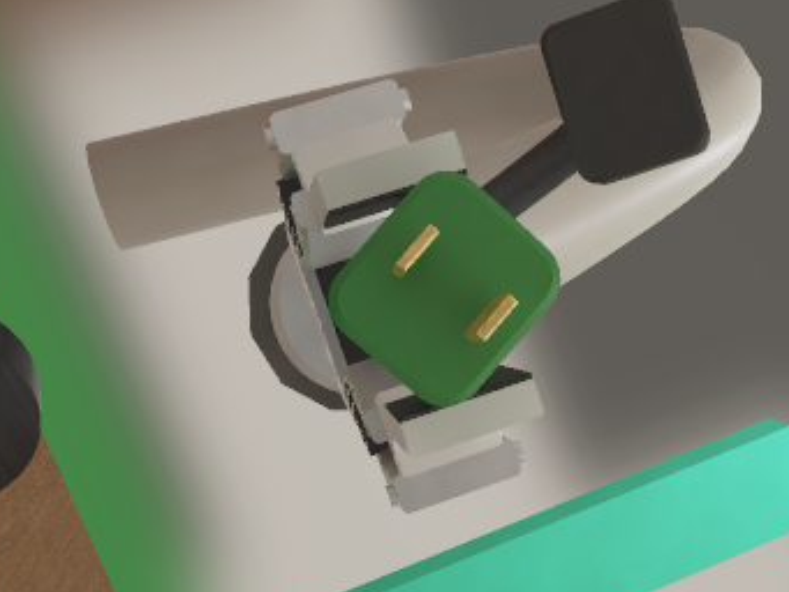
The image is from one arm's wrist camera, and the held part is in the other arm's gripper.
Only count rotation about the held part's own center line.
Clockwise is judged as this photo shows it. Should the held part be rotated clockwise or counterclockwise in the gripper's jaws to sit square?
clockwise
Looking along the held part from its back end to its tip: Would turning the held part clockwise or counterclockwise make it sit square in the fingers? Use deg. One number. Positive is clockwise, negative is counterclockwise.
-30.9
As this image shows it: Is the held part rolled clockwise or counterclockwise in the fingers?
counterclockwise
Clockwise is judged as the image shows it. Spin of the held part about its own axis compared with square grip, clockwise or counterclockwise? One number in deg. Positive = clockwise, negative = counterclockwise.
-30.9
